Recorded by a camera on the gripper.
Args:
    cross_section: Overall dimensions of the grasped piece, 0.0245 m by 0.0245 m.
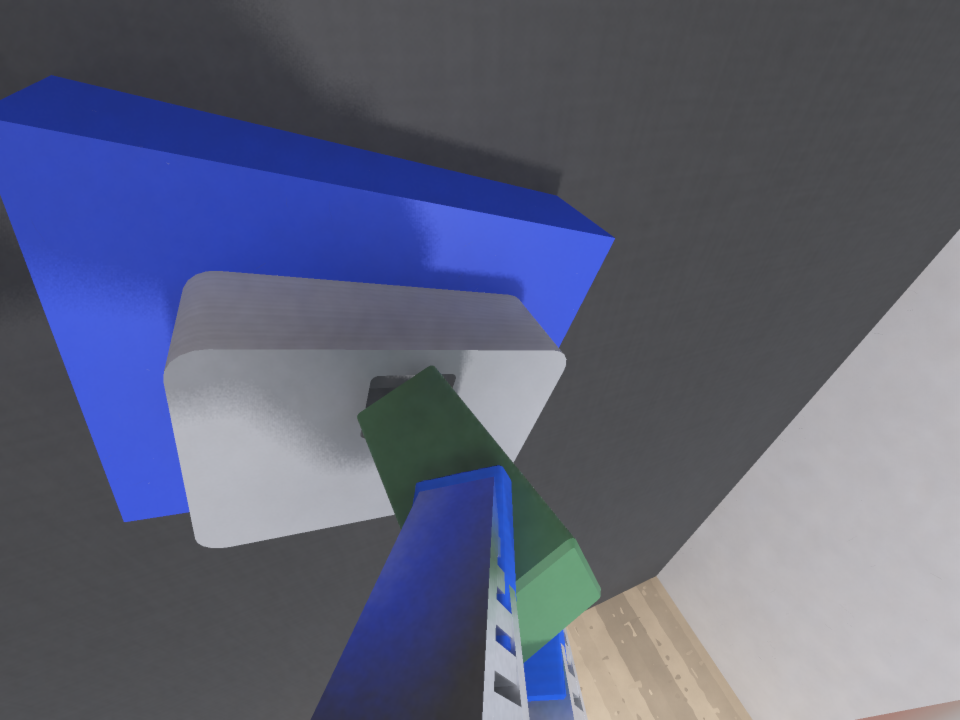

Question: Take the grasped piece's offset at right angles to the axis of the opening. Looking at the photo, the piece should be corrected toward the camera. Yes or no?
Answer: No

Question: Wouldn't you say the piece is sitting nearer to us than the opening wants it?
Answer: Yes

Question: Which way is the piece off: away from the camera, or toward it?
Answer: toward

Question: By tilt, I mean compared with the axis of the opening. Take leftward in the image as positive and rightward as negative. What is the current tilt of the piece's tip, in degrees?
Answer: 6.7°

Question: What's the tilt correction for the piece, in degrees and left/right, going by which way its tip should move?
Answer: 6.7° right

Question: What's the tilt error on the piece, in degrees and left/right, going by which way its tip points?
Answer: 6.7° left

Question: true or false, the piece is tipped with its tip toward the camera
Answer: false

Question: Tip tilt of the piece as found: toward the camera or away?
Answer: As found, the tip is tilted 12.0° away from the camera.

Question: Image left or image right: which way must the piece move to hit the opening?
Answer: Image left

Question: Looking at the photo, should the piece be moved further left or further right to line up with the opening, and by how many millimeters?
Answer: Further left, 0.9 mm
